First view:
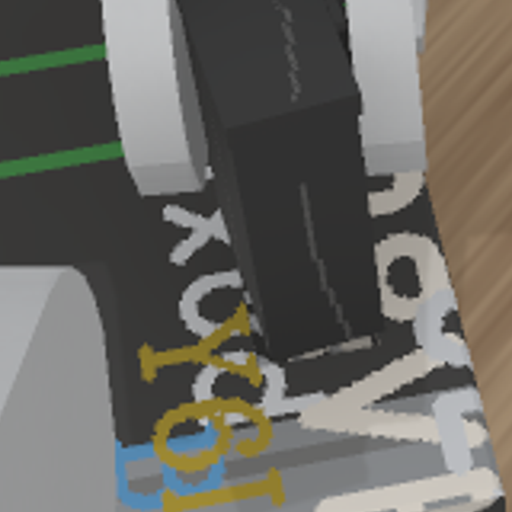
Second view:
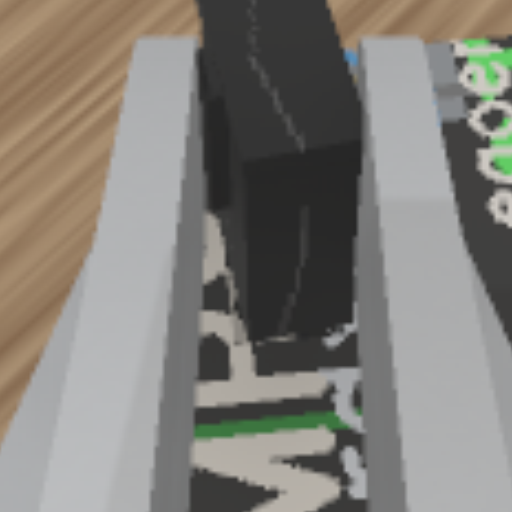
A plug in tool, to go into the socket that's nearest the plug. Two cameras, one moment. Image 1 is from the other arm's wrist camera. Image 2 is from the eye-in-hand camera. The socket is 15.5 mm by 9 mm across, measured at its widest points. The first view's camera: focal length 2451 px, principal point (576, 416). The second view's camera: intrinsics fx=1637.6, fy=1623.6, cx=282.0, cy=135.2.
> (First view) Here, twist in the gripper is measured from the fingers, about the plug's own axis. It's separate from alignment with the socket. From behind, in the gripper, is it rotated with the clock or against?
against

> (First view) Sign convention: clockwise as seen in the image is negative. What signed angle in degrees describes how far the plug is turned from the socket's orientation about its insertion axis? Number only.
6.5

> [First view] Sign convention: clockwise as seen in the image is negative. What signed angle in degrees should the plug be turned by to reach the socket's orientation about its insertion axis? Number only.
-6.5
